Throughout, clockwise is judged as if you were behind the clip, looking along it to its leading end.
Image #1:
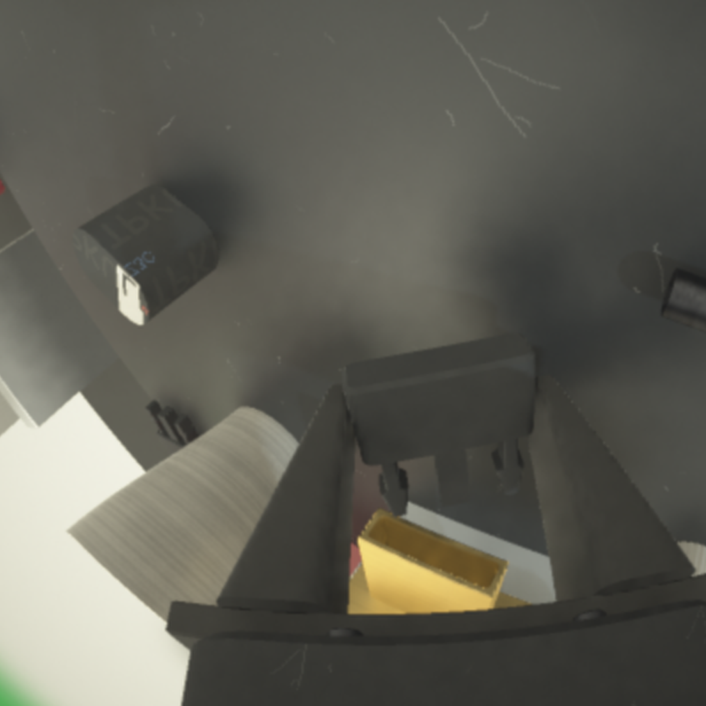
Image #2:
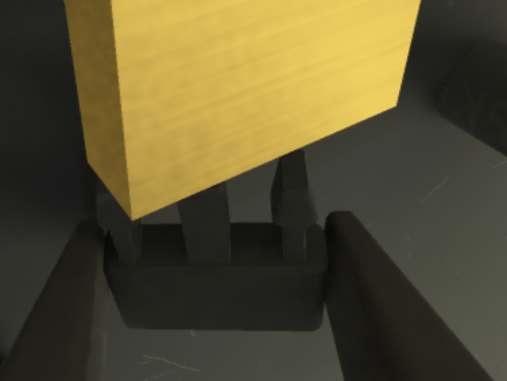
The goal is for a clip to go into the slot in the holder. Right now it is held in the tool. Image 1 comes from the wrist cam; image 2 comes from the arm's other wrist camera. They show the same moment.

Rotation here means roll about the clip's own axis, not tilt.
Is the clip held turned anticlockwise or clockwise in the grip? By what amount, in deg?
Anticlockwise, 6°
